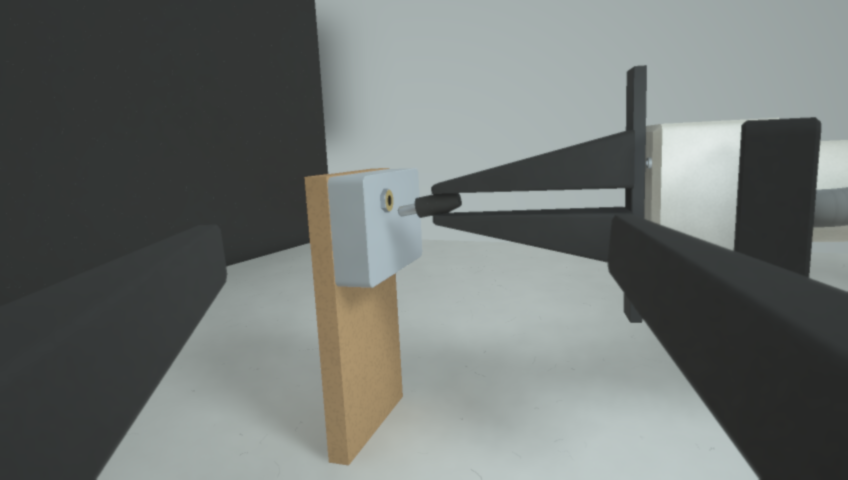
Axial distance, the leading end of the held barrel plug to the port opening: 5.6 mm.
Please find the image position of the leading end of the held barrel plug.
(399, 211)
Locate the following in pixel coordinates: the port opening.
(389, 200)
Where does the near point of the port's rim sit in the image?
(387, 200)
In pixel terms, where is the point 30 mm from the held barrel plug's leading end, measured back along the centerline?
(453, 200)
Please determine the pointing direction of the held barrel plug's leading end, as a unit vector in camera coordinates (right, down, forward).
[-0.92, 0.17, 0.34]
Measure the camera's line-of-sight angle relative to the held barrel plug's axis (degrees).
68 degrees
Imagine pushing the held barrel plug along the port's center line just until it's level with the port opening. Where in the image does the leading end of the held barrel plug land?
(389, 212)
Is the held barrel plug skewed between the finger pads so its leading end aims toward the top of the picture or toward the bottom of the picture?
Down
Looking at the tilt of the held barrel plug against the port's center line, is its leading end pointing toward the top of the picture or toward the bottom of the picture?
Down
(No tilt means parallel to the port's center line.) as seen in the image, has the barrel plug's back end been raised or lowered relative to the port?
it's been raised.
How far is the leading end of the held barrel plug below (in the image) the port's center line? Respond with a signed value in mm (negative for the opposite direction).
+6
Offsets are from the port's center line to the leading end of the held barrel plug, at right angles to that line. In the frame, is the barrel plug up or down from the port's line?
It's down from the line in the frame.
